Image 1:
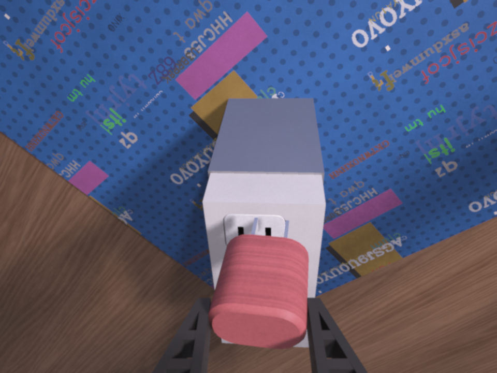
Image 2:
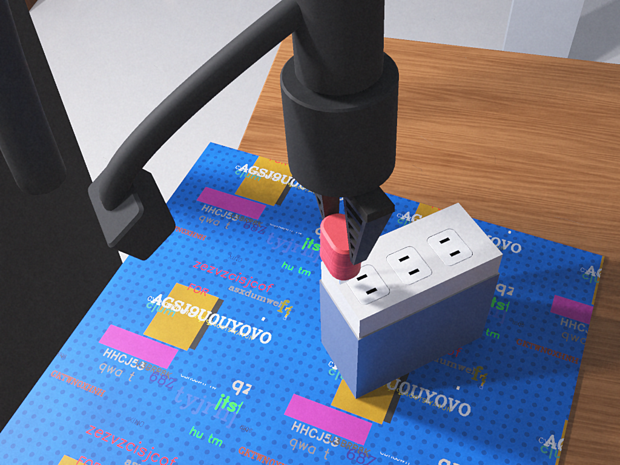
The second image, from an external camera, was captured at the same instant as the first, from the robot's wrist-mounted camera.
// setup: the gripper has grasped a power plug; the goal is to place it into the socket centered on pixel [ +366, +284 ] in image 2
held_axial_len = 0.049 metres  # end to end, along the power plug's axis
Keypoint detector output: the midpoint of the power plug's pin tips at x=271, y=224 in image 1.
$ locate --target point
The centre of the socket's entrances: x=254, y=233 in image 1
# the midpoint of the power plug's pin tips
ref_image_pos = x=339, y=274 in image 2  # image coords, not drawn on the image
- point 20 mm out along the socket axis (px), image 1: x=251, y=266
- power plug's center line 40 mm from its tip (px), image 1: x=259, y=306
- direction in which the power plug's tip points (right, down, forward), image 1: [0.15, -0.59, 0.79]
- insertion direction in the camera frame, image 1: [0.08, -0.60, 0.80]
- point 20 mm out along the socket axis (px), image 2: x=367, y=266
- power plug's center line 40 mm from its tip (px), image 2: x=341, y=240
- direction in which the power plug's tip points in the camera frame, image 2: [-0.01, 0.58, 0.82]
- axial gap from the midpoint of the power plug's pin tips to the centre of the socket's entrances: 11.5 mm
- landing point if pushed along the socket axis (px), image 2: x=339, y=284
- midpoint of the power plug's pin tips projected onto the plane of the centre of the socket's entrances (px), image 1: x=272, y=206

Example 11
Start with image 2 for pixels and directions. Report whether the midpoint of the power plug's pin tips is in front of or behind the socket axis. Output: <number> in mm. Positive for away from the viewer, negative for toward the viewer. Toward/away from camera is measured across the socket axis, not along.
-1.3

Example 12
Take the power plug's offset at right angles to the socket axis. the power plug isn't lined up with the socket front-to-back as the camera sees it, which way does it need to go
back, away from the camera

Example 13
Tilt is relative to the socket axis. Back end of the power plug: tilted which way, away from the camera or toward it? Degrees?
Toward the camera, 4°

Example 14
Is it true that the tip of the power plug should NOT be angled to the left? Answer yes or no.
yes

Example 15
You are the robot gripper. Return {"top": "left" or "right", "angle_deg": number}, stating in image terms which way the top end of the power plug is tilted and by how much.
{"top": "right", "angle_deg": 2}

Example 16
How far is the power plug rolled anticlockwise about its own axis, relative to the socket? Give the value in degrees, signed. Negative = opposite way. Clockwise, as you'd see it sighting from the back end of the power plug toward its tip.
-1
